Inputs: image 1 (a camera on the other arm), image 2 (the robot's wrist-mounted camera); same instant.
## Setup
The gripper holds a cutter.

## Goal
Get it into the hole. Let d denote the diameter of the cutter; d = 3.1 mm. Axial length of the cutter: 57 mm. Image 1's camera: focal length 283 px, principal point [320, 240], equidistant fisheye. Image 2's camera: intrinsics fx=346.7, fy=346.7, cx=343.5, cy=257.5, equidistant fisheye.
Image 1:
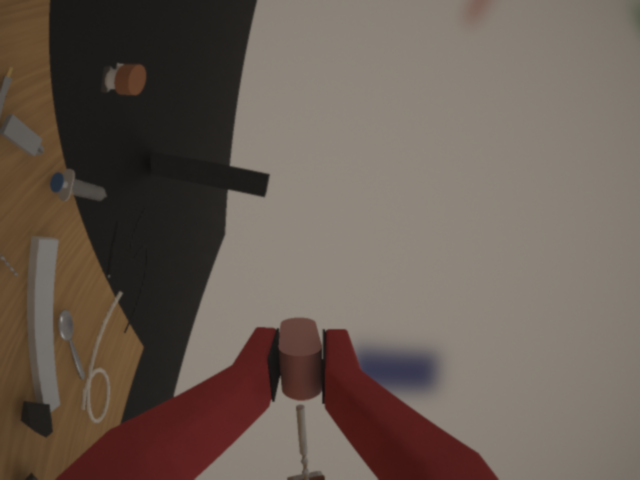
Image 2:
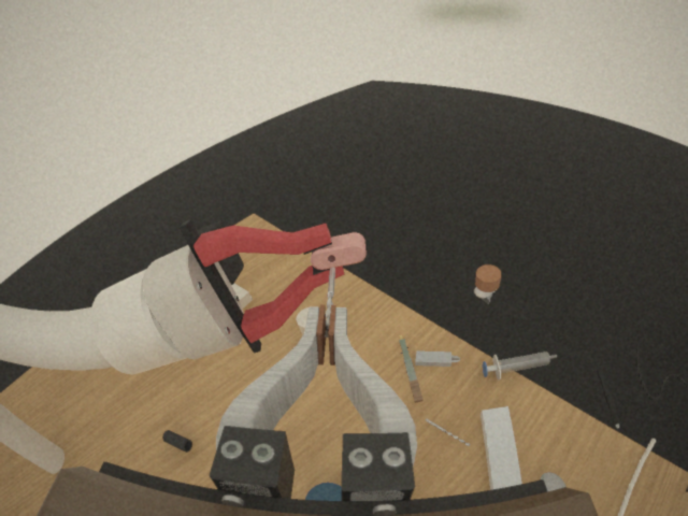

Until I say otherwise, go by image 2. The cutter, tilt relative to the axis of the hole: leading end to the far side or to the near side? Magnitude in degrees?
Far side, 1°
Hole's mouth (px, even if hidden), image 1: [301, 382]
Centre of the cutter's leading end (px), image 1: [300, 406]
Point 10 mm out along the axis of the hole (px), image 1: [302, 405]
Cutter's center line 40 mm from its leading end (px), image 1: [305, 473]
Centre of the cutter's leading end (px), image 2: [332, 269]
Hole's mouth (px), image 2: [331, 259]
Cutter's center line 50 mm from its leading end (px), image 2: [328, 325]
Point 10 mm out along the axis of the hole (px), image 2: [330, 267]
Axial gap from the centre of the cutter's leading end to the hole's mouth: 11.2 mm
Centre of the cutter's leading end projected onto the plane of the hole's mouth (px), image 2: [333, 259]
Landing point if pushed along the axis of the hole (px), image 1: [299, 380]
